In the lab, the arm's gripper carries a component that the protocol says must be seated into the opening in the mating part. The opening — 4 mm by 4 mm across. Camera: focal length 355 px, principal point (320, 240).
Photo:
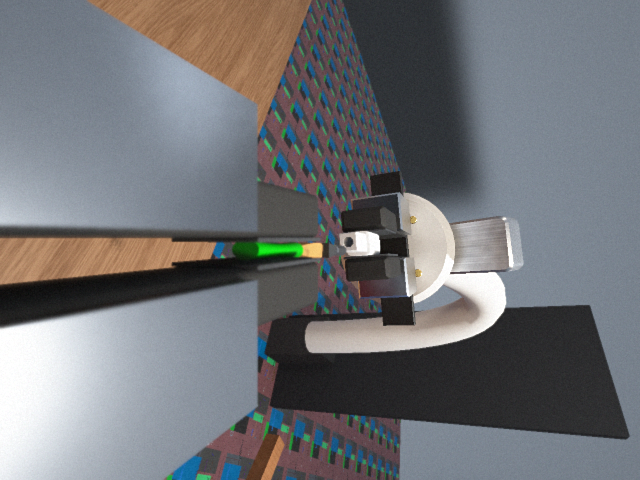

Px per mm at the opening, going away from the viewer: 2.4
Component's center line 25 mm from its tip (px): (316, 250)
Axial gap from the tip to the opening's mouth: 8 mm
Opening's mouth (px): (348, 242)
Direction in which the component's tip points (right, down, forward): [0.37, 0.03, 0.93]
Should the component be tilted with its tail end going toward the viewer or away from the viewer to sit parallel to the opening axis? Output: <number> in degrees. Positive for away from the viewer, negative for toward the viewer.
0
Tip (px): (342, 250)
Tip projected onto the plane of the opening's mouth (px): (348, 250)
